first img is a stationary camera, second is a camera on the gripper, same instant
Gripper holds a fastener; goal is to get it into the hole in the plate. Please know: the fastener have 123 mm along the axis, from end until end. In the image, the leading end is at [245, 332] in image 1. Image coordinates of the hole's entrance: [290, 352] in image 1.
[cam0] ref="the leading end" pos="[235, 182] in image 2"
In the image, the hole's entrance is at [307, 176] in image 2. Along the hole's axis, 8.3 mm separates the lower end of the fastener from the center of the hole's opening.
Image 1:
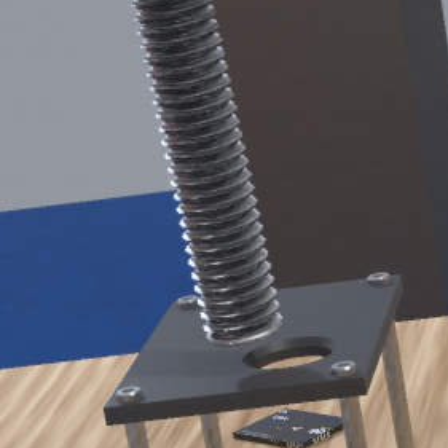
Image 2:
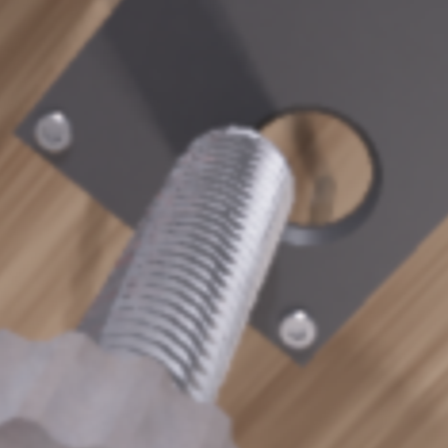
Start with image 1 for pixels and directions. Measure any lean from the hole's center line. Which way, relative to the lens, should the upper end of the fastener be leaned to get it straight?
Away from the lens
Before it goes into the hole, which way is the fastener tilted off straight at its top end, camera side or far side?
Camera side
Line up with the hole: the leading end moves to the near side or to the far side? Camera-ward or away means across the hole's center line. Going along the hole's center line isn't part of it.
Far side
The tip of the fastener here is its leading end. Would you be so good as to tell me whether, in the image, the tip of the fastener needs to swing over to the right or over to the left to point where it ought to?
It needs to swing 2° over to the left.
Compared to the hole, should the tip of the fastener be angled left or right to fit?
Left.
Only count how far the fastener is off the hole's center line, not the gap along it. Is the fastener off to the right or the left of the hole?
It's off to the left.
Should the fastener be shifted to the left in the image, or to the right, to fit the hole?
It should be shifted to the right.
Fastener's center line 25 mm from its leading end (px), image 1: [224, 240]
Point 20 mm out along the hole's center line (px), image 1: [278, 277]
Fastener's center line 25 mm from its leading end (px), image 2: [206, 240]
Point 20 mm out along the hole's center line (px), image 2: [298, 217]
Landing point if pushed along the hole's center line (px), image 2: [241, 166]
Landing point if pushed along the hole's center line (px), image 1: [250, 364]
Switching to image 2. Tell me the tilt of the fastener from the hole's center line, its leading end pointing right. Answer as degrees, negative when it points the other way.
3
